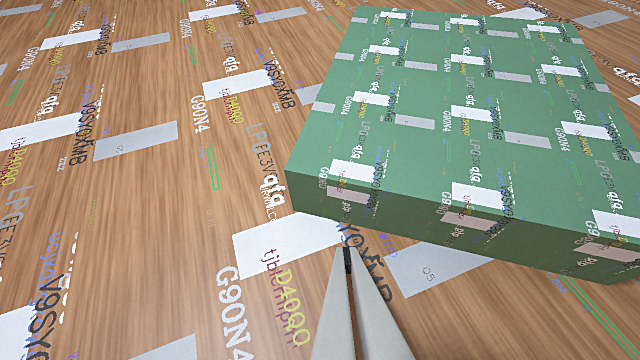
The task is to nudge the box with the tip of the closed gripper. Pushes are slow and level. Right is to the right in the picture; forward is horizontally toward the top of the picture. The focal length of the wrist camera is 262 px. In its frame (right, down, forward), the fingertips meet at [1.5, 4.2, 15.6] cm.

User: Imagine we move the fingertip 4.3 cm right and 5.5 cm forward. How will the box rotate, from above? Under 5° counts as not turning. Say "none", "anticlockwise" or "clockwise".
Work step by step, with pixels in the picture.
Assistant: The push goes from [345, 251] to [402, 175].
In the picture, it goes mostly up.
The center of mass is at [448, 106]. Projected to the push's height, it's at [442, 118].
The push's line passes through the center of mass.
Pushing up, through the center of mass, slides it with almost no turn.
Answer: none

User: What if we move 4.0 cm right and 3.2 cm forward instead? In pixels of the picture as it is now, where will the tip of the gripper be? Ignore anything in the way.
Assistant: [403, 202]

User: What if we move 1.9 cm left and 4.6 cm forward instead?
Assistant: [314, 187]

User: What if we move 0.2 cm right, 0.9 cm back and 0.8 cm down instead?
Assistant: [349, 270]
